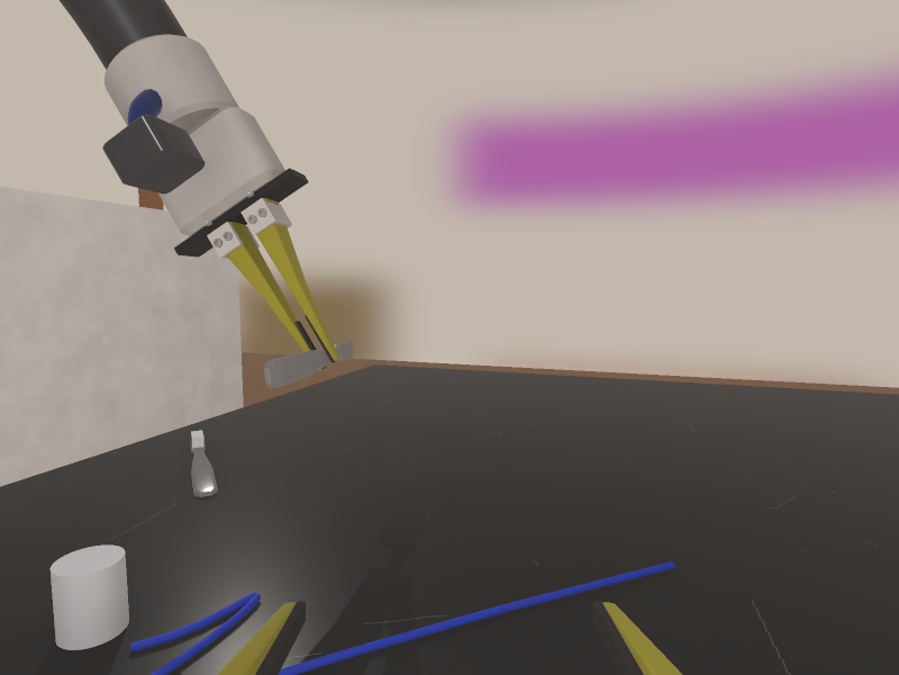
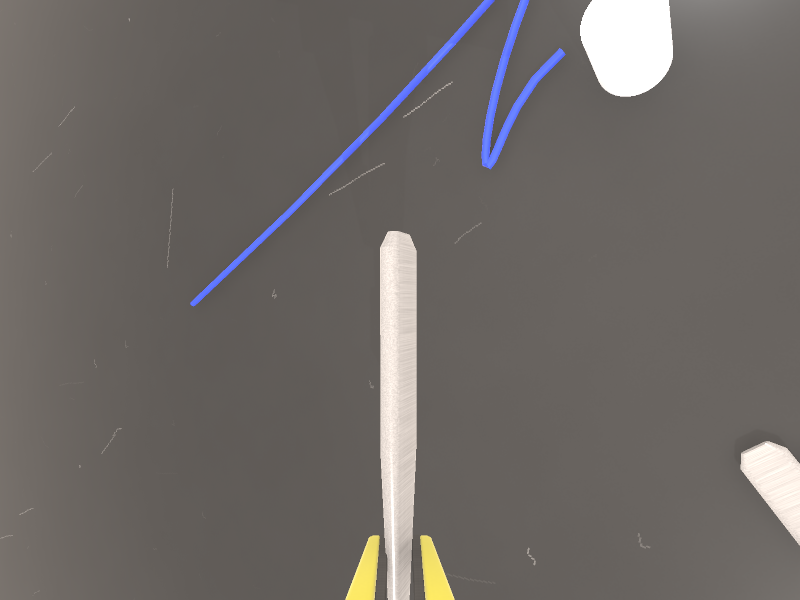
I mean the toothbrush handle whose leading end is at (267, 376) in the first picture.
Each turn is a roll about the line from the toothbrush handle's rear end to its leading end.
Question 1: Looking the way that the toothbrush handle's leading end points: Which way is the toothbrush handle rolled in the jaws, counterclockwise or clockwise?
counterclockwise
